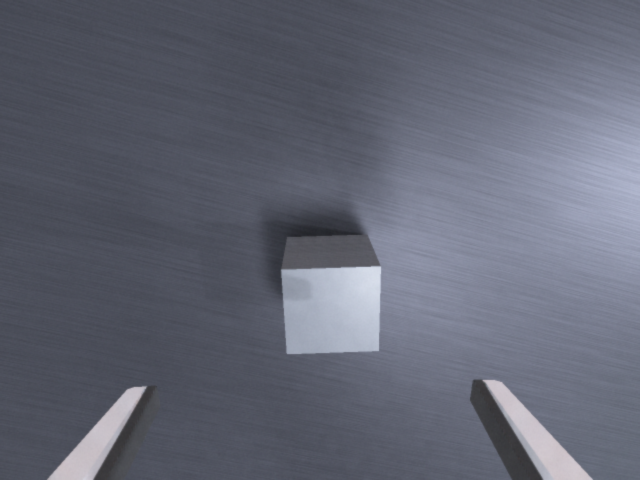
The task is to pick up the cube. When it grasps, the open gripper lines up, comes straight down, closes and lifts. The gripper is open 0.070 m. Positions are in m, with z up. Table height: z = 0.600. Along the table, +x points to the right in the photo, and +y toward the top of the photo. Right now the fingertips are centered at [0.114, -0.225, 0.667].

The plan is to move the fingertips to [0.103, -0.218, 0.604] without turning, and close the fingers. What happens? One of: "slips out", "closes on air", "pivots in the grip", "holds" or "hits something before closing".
holds

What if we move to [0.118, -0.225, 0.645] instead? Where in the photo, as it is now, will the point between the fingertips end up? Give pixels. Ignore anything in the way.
[328, 337]

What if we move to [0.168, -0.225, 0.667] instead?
[552, 390]
